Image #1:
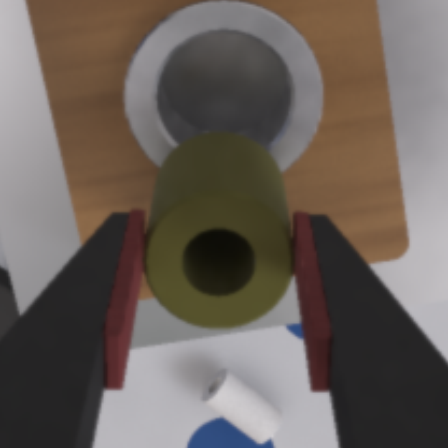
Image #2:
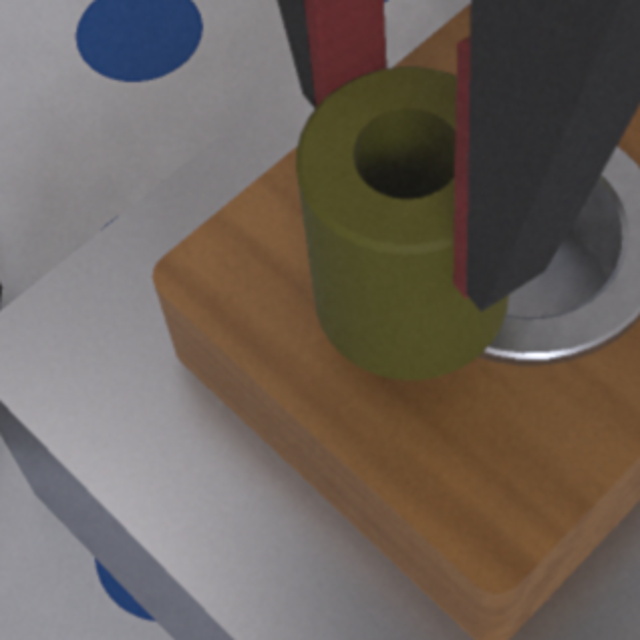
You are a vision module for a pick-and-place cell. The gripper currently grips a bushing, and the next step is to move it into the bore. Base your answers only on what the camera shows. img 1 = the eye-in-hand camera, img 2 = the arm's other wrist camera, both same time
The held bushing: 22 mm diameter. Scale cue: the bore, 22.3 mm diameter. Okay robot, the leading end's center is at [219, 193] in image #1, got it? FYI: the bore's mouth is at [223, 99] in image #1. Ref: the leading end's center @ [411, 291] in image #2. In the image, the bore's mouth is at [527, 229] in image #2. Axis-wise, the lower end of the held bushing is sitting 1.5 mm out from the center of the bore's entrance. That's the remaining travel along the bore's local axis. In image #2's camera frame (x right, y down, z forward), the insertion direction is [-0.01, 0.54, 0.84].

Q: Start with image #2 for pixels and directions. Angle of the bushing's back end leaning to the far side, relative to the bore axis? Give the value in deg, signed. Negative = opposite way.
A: 0
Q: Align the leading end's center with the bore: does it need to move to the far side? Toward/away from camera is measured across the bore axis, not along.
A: yes
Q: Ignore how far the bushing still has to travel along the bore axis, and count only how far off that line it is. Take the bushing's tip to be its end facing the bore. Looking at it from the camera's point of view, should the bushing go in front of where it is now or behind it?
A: behind
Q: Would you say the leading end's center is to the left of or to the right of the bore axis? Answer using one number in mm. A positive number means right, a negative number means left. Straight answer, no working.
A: -13.0
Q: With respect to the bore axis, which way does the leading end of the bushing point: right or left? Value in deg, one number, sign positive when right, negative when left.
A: 0
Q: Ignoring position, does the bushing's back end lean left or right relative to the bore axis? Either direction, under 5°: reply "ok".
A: ok
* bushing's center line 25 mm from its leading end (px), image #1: [218, 252]
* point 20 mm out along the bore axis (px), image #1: [223, 135]
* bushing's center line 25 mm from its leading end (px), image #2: [408, 173]
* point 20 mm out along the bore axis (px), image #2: [536, 134]
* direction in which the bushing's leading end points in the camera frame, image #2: [-0.01, 0.54, 0.84]
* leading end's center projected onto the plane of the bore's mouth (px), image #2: [411, 297]
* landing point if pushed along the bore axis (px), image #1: [219, 190]
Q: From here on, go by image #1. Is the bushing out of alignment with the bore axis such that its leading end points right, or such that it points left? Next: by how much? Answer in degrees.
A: 0°
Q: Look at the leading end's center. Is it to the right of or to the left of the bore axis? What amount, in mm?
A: left, 0.5 mm
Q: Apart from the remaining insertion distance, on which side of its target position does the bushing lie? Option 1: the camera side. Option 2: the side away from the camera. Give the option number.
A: 2
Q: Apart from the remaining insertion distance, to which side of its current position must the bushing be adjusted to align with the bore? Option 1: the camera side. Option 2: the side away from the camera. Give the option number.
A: 1
